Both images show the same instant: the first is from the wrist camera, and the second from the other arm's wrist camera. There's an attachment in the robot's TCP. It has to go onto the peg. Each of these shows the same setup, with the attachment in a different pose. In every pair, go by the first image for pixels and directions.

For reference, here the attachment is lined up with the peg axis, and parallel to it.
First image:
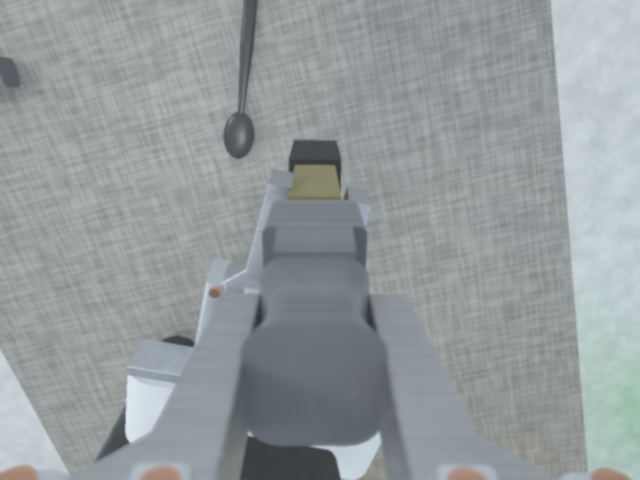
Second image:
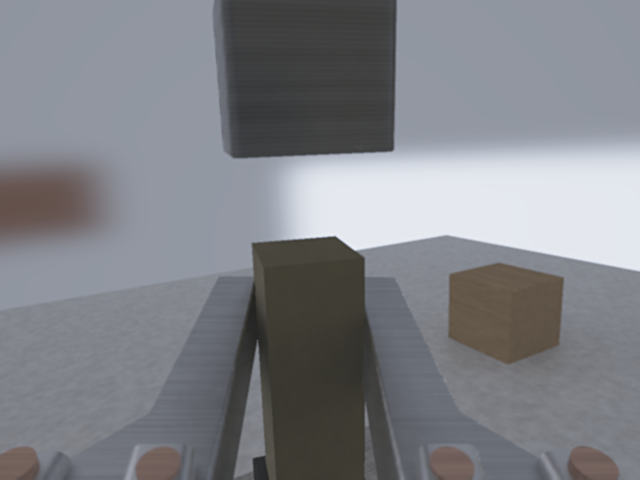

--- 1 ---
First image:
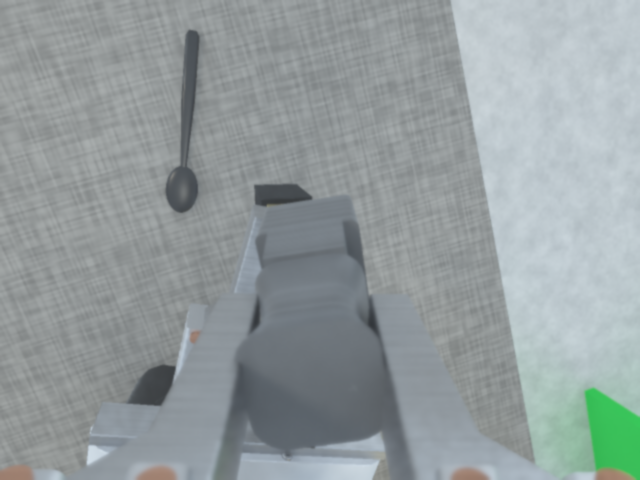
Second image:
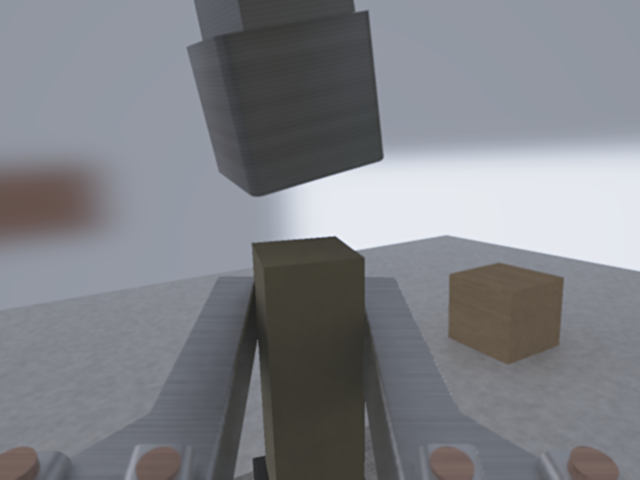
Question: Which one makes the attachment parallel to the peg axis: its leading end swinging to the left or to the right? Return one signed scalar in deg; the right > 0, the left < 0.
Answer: -10
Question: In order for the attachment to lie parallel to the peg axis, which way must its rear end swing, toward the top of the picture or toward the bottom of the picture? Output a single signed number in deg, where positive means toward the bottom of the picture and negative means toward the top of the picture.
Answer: -8
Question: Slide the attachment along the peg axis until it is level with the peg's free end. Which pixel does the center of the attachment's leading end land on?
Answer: [306, 230]
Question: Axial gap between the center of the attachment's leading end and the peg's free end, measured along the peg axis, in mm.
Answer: 14.6 mm
